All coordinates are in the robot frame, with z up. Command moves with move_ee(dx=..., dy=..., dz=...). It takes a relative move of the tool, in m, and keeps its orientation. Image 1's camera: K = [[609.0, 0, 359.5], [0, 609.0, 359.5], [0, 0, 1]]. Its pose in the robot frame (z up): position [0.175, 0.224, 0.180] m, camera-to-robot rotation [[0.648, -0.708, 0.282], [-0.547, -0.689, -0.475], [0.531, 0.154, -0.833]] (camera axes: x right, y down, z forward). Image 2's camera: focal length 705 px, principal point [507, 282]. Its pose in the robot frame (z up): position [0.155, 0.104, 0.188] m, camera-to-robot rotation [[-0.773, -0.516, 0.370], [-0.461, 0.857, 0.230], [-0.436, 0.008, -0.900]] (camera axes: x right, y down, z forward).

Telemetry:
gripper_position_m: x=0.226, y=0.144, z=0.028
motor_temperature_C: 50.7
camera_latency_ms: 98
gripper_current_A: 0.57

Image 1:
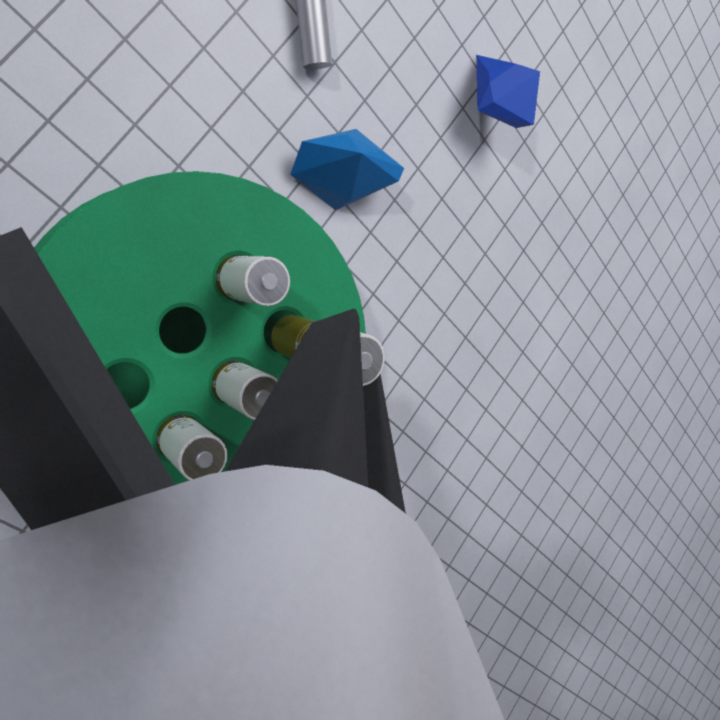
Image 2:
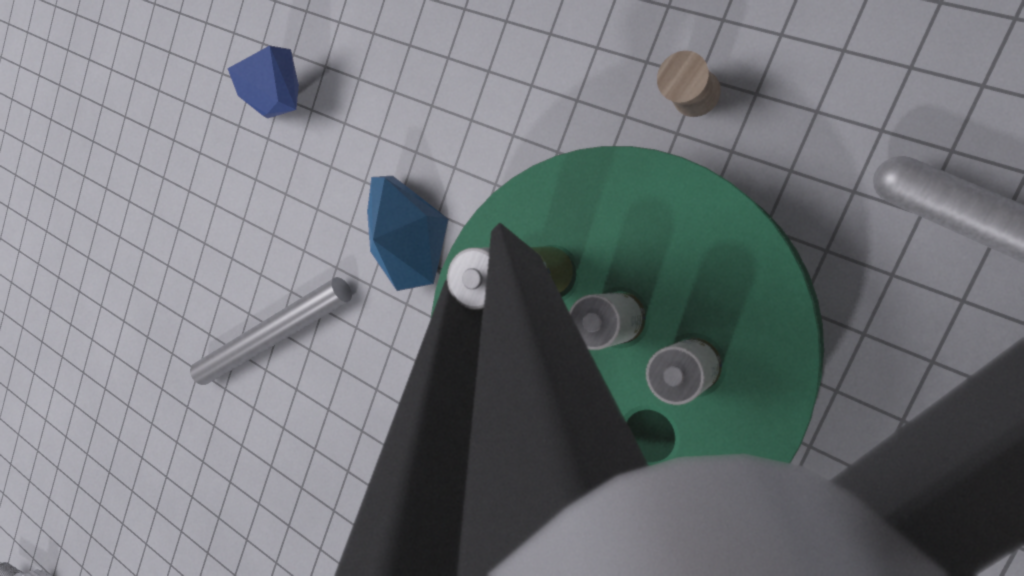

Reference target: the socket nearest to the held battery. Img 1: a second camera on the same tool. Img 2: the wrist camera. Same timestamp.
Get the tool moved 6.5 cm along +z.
move_ee(dx=0.000, dy=0.000, dz=0.065)
